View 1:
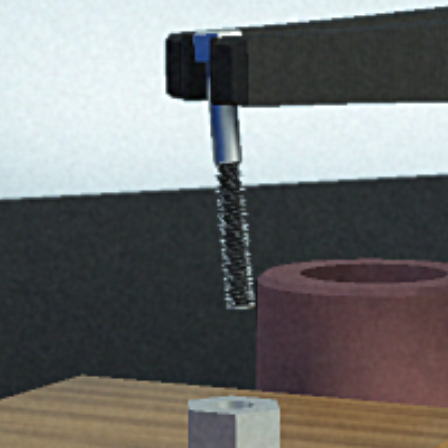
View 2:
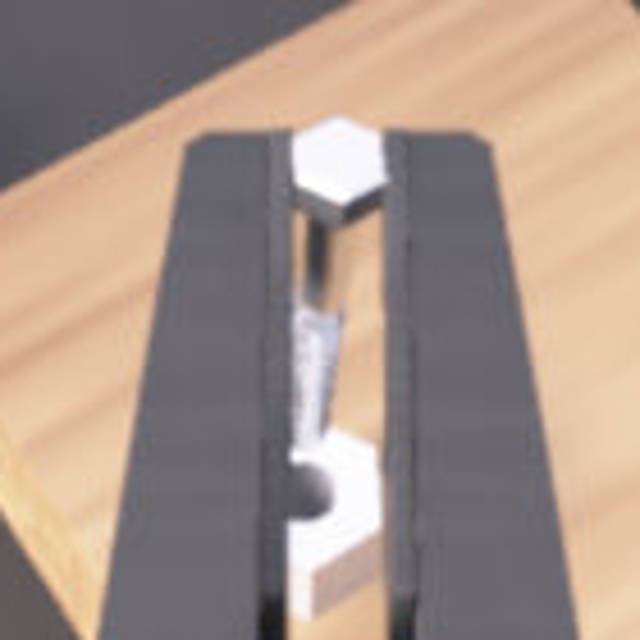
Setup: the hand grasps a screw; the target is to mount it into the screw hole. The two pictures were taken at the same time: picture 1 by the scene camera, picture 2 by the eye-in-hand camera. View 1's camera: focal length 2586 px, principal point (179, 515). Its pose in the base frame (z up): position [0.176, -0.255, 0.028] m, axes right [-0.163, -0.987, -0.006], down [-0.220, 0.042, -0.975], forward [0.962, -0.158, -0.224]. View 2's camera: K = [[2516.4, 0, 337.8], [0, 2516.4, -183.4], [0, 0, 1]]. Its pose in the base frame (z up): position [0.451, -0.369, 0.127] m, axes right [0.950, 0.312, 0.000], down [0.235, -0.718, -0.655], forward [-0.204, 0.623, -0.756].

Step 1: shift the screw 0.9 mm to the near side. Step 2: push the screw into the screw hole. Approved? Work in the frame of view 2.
No. That move goes the wrong way. Swing the screw's top 5° left and 3° to the near side, pivoting on its tip. Shift the screw 0.9 mm to the far side. Then push it straight in.
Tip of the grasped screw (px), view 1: (240, 307)
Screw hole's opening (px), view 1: (233, 404)
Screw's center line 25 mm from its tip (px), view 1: (218, 54)
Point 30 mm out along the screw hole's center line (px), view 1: (232, 103)
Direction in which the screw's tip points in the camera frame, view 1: [0.09, 0.98, 0.18]
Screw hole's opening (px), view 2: (305, 491)
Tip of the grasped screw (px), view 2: (303, 430)
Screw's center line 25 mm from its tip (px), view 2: (337, 181)
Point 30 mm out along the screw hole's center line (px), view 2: (299, 237)
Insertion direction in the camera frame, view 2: [0.00, 0.66, 0.76]
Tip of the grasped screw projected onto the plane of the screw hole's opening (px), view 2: (304, 504)
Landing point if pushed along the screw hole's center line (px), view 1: (240, 404)
